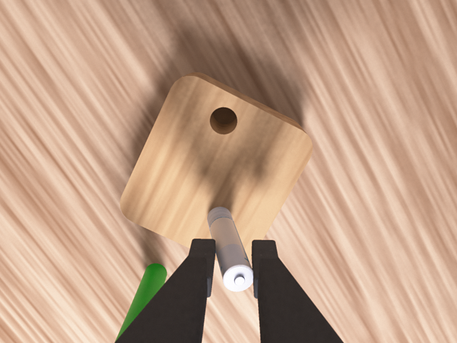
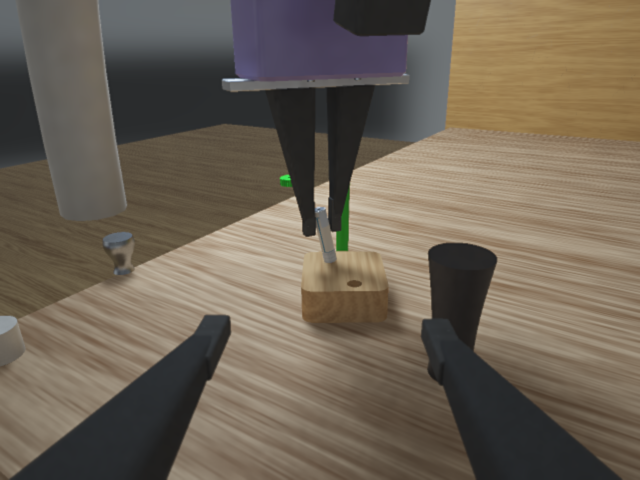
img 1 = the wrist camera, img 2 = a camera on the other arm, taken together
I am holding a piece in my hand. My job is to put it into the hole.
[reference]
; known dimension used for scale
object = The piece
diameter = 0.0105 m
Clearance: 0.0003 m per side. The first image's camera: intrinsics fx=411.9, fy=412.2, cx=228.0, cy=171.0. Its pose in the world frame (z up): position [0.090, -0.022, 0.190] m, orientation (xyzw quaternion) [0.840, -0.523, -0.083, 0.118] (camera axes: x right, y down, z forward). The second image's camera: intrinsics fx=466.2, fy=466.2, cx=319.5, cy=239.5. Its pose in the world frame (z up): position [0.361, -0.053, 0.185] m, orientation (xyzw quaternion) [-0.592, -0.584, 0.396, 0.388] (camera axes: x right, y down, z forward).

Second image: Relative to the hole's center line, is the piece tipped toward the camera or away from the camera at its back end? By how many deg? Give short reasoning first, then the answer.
Leading end at (330, 260)
30 mm back along its center line: (322, 226)
If it were straight, that would be at (330, 225)
The difference has a component of 0.3 px toward the camera
At about 0.46 px/mm, that's 0.3 / 0.46 = 0.7 mm
Its back end leans asin(0.7 / 30) = 1° that way, so its leading end points away from the camera
Answer: toward, 1 deg
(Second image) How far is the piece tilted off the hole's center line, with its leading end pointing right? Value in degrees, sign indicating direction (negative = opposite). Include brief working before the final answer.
Leading end at (330, 260)
30 mm back along its center line: (322, 226)
If it were straight, that would be at (330, 225)
The difference has a component of 7.7 px left
At about 1.3 px/mm, that's 7.7 / 1.3 = 5.9 mm
Its back end leans asin(5.9 / 30) = 11° that way, so its leading end points right
Answer: 11
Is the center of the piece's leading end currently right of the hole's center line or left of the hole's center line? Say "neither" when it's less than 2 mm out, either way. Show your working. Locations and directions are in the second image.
Leading end at (330, 260), hole at (354, 283)
Gap along the axis ≈ 1.1 mm
Pushed straight in, it lands at (330, 261)
Its miss has a component of 23.9 px left
Scale that way ≈ 1.32 px/mm
Offset = 23.9 / 1.32 = 18.1 mm
Answer: left
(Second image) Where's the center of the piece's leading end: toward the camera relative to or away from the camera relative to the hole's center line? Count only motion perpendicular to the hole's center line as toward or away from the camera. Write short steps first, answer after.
Leading end at (330, 260), hole at (354, 283)
Gap along the axis ≈ 1.1 mm
Pushed straight in, it lands at (330, 261)
Its miss has a component of 22.0 px away from the camera
Scale that way ≈ 0.59 px/mm
Offset = 22.0 / 0.59 = 37.3 mm
Answer: away
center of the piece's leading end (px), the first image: (219, 217)
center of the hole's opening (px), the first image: (223, 120)
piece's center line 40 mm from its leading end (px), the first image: (236, 271)
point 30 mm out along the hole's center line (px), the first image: (221, 136)
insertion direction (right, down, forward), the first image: [0.02, -0.28, 0.96]
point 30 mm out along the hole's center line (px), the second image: (355, 245)
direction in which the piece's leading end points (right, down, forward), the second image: [0.21, 0.90, 0.39]
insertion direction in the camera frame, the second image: [0.02, 0.92, 0.38]
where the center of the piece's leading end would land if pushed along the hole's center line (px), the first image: (219, 216)
